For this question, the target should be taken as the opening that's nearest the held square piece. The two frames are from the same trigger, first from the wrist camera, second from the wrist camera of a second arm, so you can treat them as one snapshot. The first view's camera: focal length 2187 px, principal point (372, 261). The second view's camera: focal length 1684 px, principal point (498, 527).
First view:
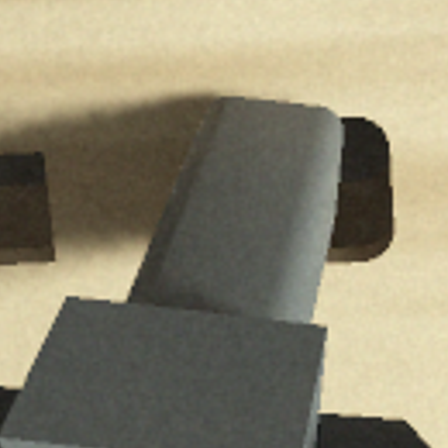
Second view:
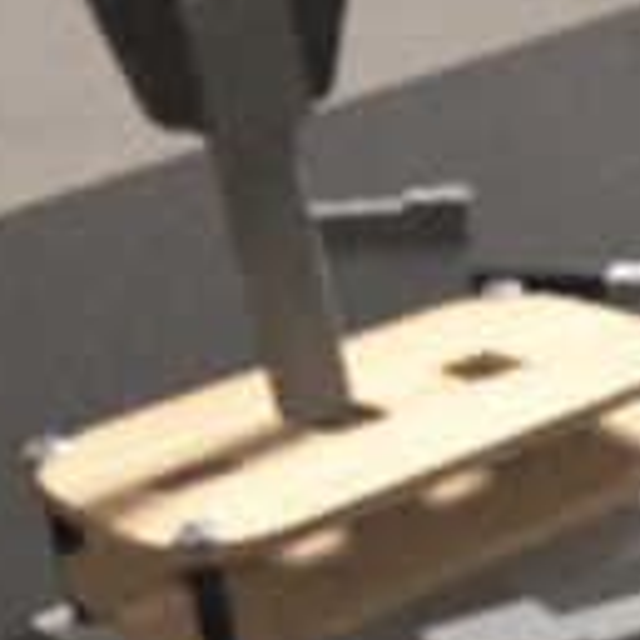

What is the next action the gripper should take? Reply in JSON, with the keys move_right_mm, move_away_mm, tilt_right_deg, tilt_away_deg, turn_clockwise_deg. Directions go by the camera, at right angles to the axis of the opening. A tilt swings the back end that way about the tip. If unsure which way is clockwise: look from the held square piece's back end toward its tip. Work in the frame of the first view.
{"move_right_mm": 3.5, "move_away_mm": 2.8, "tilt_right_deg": 4, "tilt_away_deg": 0, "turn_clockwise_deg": -9}
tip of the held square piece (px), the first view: (270, 166)
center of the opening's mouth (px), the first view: (314, 192)
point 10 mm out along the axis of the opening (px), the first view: (313, 240)
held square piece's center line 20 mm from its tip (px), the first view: (239, 266)
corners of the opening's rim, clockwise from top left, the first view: (231, 123), (388, 114), (396, 260), (243, 268)
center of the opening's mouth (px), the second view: (345, 418)
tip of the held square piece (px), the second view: (314, 406)
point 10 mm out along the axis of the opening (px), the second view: (335, 356)
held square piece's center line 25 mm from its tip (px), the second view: (277, 251)
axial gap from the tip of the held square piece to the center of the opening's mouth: 2 mm
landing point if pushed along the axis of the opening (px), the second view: (316, 419)
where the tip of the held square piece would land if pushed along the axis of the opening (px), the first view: (271, 156)
